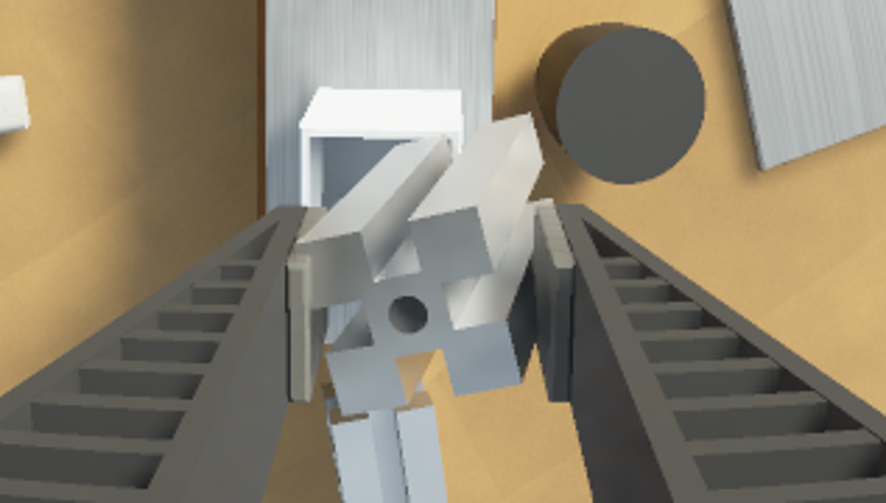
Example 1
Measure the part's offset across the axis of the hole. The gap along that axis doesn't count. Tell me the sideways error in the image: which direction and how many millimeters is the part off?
Right, 14.5 mm

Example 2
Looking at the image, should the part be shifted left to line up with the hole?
Yes

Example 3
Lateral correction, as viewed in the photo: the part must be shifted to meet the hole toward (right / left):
Left

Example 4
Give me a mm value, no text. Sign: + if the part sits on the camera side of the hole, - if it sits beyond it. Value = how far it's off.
3.7

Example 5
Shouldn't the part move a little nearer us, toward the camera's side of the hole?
No

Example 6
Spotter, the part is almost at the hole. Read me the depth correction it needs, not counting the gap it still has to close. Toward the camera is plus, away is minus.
-3.7 mm

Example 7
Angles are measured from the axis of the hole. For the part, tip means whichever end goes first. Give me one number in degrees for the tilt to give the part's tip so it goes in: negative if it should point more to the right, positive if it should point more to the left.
+9°

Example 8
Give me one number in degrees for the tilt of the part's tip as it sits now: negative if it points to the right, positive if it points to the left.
-9°

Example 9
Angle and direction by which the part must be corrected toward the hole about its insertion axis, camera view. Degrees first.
16° clockwise

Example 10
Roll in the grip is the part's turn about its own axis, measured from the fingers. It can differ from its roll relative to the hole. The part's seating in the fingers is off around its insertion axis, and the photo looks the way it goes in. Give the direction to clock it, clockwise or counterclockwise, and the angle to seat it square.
clockwise, 15°

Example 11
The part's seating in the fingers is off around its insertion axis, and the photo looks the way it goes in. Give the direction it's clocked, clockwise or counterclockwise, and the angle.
counterclockwise, 15°

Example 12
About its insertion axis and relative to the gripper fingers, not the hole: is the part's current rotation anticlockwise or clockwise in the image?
anticlockwise
